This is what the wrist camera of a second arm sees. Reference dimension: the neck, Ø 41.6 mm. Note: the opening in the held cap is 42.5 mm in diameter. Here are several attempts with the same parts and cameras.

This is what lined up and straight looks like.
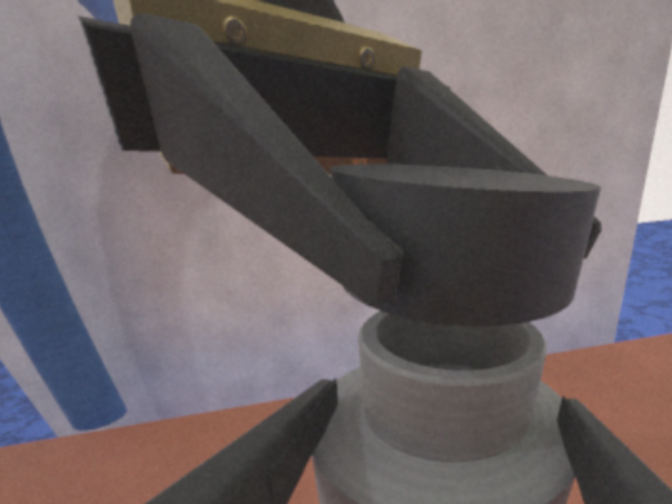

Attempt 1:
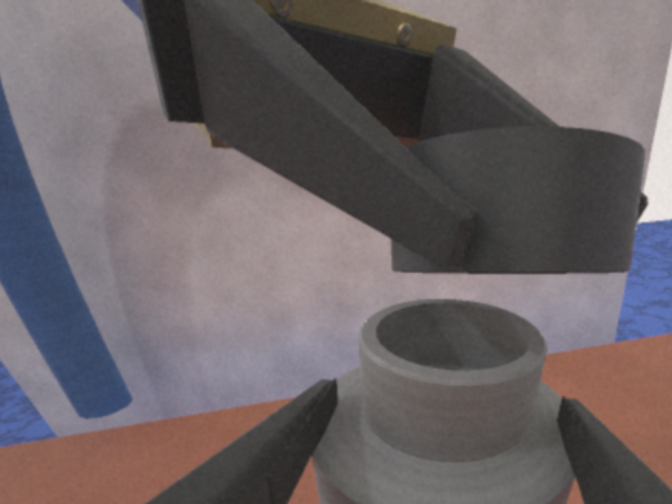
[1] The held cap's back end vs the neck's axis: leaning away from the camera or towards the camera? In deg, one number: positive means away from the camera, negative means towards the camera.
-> +14.8
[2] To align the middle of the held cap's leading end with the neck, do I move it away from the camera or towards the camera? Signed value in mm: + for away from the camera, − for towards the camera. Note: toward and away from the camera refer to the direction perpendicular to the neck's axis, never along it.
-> -2.3
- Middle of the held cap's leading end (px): (505,270)
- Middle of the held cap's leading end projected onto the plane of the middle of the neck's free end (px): (497,331)

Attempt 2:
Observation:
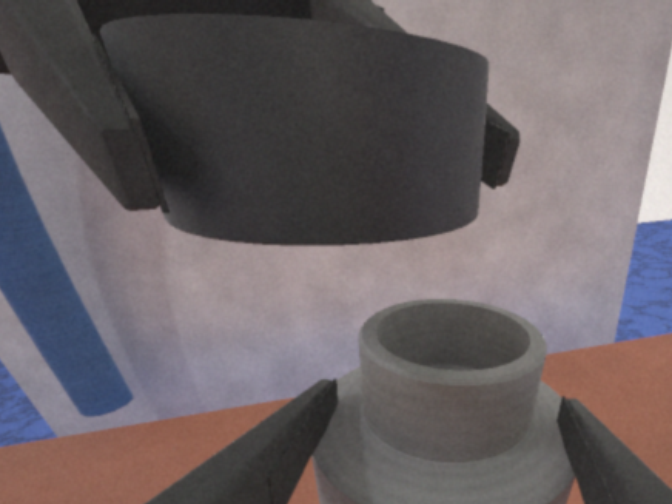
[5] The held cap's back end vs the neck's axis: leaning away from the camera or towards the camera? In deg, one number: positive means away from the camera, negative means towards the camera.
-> -1.2
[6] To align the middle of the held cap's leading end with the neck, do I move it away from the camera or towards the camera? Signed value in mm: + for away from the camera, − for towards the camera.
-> +7.8
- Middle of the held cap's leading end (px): (335,209)
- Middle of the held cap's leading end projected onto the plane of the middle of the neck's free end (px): (347,346)

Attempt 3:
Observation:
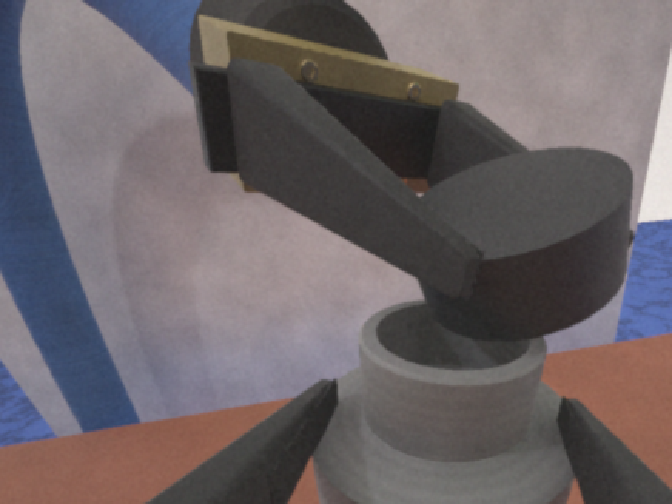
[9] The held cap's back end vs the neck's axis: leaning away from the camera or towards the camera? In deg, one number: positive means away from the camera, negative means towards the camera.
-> -17.5
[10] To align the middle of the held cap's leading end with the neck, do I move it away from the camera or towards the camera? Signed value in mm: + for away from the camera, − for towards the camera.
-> -15.2
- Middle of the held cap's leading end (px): (519,275)
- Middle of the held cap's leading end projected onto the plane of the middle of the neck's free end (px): (513,311)

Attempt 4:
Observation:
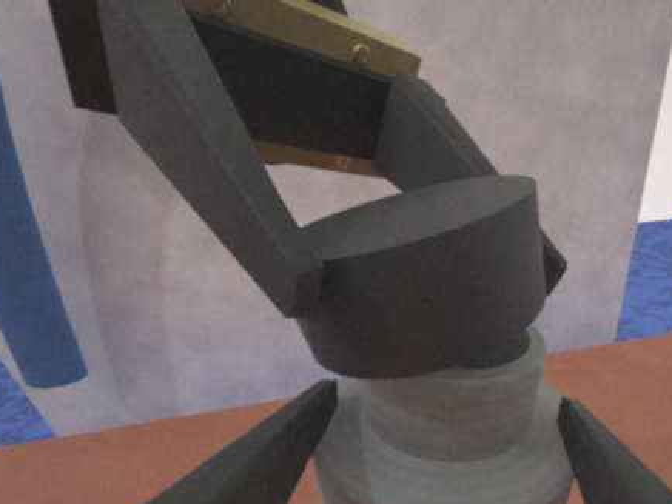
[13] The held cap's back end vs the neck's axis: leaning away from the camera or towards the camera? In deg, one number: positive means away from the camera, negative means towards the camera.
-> -2.6
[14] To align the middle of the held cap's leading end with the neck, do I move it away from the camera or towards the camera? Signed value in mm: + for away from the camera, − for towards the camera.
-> +5.4
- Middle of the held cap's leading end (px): (426,310)
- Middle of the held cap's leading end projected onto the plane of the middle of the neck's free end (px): (425,340)

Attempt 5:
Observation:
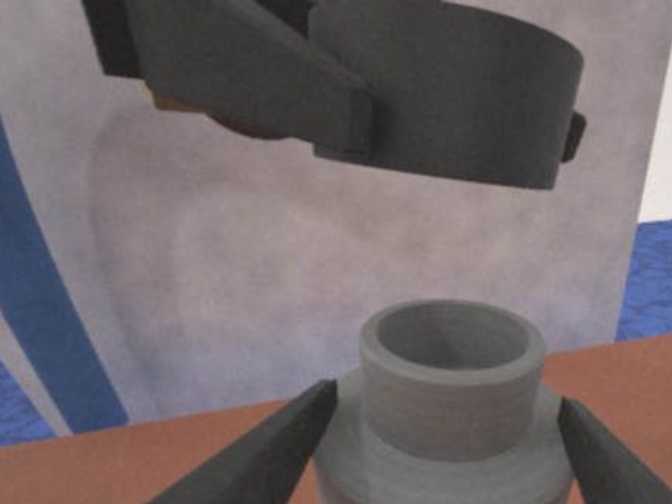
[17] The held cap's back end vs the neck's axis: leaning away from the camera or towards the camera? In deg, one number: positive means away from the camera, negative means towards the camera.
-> +2.2
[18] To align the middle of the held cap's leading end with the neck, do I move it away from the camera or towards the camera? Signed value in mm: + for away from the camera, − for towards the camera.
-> -8.9
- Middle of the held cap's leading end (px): (436,172)
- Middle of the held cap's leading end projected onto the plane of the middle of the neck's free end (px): (430,314)

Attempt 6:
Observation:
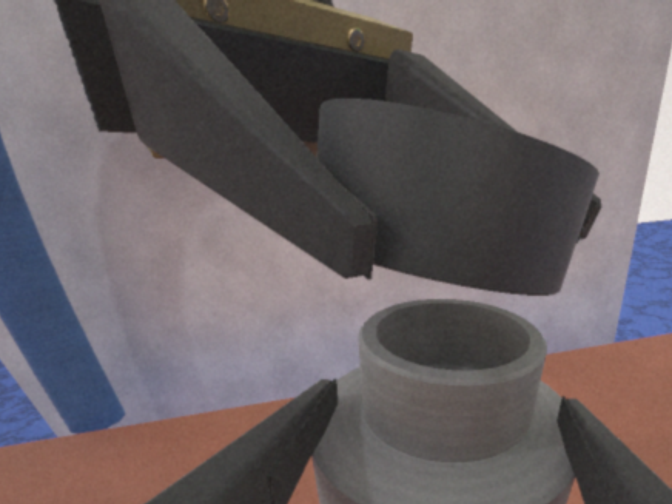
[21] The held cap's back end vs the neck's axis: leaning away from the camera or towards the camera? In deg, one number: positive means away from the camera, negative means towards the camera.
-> +8.2
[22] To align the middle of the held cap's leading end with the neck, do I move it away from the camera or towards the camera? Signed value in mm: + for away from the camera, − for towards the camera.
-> +3.3
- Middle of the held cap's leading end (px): (439,260)
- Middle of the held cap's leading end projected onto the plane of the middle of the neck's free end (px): (435,336)

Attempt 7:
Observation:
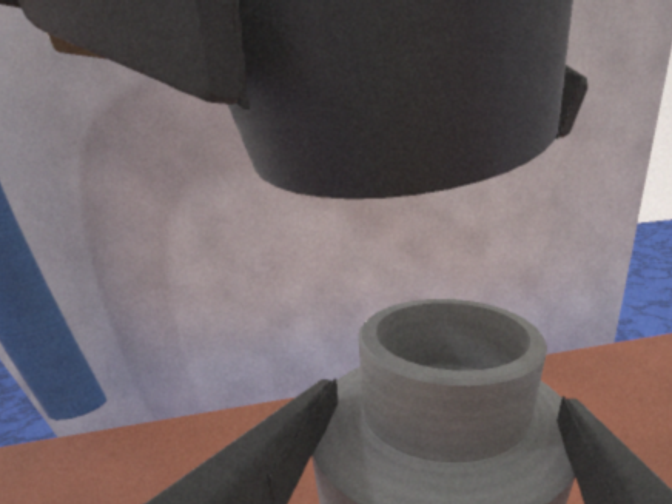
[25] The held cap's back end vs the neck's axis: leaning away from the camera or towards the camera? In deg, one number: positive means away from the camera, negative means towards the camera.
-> -15.9
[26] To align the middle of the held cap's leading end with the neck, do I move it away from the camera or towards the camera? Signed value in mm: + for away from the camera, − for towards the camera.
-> +5.6
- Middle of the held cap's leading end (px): (405,137)
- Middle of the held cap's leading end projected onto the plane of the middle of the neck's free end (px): (404,340)
